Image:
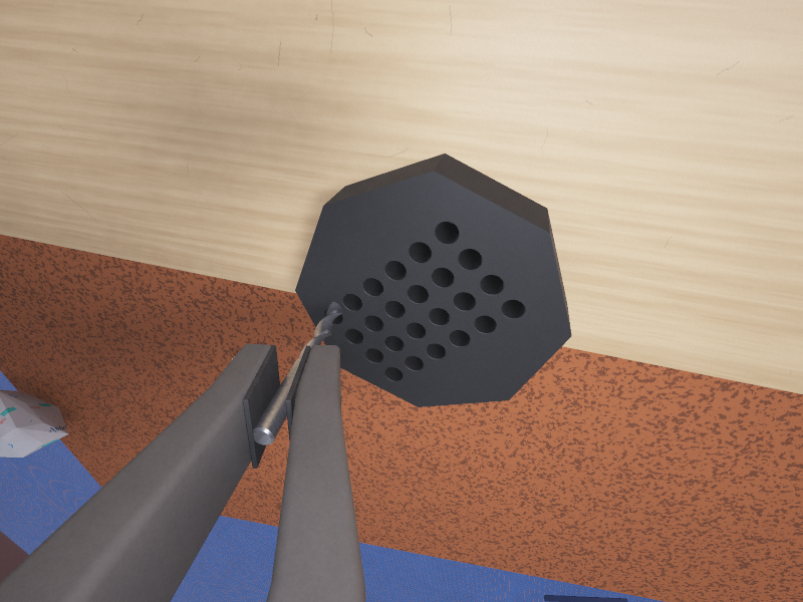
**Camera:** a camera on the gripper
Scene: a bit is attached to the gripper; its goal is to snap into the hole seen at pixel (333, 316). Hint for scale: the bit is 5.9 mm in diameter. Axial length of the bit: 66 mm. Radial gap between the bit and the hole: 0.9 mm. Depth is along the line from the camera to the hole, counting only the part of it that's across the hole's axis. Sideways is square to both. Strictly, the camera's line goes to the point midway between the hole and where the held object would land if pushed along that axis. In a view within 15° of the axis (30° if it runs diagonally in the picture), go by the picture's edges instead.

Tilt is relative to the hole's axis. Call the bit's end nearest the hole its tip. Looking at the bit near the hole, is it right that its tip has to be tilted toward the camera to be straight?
Yes
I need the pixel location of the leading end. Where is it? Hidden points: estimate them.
[337, 307]
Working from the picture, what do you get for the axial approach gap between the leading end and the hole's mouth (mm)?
0.3 mm
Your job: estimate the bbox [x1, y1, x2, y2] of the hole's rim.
[324, 308, 342, 324]
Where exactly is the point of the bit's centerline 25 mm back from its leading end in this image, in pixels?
[316, 343]
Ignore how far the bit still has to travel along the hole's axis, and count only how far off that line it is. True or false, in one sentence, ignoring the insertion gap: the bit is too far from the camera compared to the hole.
False, it is not too far from the camera.
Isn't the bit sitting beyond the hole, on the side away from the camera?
No
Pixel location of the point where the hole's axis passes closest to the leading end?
[333, 317]
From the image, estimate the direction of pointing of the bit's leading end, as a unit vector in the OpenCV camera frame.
[0.14, -0.47, 0.87]
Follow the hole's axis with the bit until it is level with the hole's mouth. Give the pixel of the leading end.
[337, 306]
